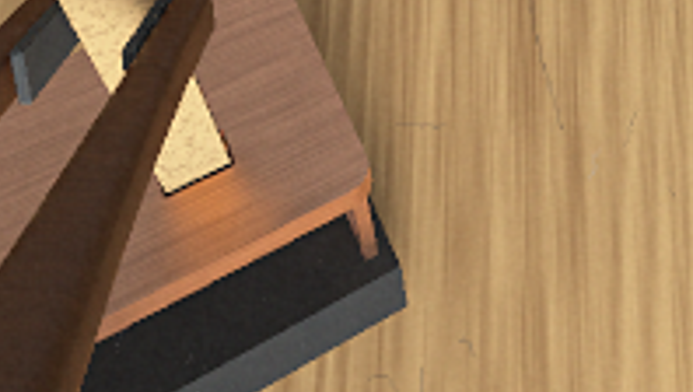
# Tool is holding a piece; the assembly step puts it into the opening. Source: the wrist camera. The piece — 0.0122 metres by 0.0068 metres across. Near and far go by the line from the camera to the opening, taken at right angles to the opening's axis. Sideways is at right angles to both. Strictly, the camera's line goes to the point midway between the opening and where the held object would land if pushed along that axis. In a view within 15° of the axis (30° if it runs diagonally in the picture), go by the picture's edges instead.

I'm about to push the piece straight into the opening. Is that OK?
Yes. It's lined up and straight, so guide it straight in.
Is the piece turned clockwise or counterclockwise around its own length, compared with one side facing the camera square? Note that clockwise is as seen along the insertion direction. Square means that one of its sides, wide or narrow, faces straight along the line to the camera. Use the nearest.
Clockwise
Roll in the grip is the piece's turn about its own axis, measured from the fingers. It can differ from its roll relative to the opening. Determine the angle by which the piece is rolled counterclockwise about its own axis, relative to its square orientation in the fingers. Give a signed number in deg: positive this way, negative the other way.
29
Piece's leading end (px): [193, 162]
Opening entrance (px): [194, 163]
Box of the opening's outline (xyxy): [156, 132, 232, 195]
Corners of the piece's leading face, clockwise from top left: [157, 162], [220, 133], [230, 162], [166, 193]
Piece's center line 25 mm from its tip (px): [162, 97]
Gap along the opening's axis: 0.2 mm
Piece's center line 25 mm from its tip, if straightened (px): [162, 97]
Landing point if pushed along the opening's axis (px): [194, 162]
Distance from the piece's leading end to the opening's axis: 0.2 mm
